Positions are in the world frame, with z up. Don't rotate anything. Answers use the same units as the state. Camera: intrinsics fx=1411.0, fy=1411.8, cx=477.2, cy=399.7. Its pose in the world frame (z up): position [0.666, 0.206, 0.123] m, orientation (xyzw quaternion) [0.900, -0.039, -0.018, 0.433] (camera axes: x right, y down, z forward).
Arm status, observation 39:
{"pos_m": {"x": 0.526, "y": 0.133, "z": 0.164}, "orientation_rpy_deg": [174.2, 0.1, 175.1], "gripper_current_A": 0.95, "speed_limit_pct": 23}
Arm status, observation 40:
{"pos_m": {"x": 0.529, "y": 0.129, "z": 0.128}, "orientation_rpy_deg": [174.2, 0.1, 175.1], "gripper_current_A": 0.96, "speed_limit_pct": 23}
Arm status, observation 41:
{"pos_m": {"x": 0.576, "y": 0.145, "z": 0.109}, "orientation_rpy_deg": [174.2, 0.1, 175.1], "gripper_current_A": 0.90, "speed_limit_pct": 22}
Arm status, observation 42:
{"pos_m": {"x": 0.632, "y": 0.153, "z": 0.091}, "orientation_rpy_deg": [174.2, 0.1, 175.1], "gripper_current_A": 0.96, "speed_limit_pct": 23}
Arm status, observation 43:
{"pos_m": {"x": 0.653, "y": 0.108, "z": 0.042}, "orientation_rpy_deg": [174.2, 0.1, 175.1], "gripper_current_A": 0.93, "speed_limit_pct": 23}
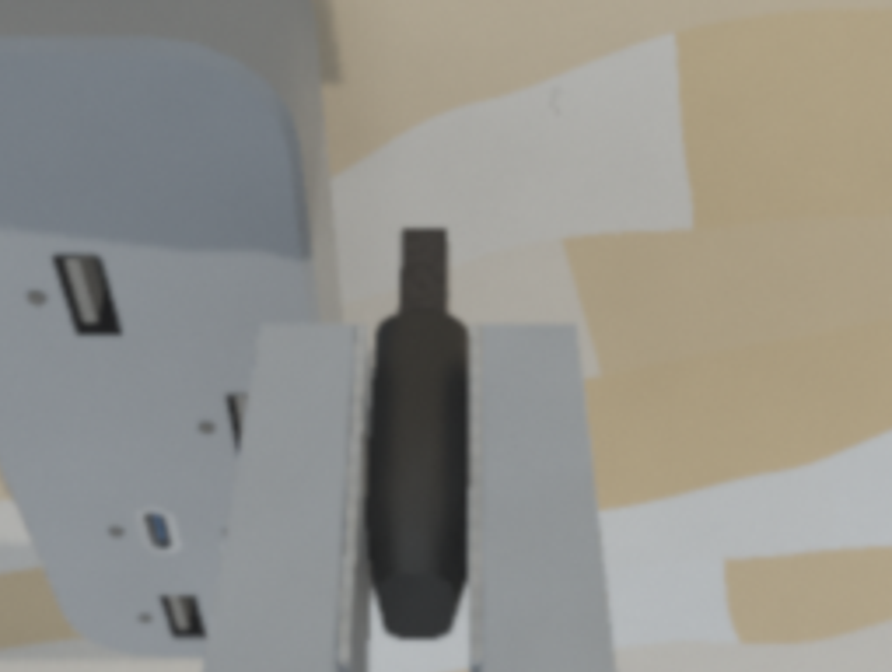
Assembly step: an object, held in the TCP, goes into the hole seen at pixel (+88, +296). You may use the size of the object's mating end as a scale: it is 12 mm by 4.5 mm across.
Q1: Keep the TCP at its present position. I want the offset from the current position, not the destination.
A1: {"x": 0.000, "y": 0.000, "z": 0.000}

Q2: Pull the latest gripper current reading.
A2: 0.93 A

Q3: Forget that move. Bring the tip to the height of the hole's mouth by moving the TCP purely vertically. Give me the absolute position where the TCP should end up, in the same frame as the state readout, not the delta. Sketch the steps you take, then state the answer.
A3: Now at {"x": 0.653, "y": 0.108, "z": 0.042}
Move by {"x": 0.000, "y": 0.000, "z": -0.005}
x: 0.653 + 0.000 = 0.653
y: 0.108 + 0.000 = 0.108
z: 0.042 - 0.005 = 0.037
Final answer: {"x": 0.653, "y": 0.108, "z": 0.037}

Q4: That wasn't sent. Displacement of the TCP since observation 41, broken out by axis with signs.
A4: {"x": 0.077, "y": -0.037, "z": -0.067}
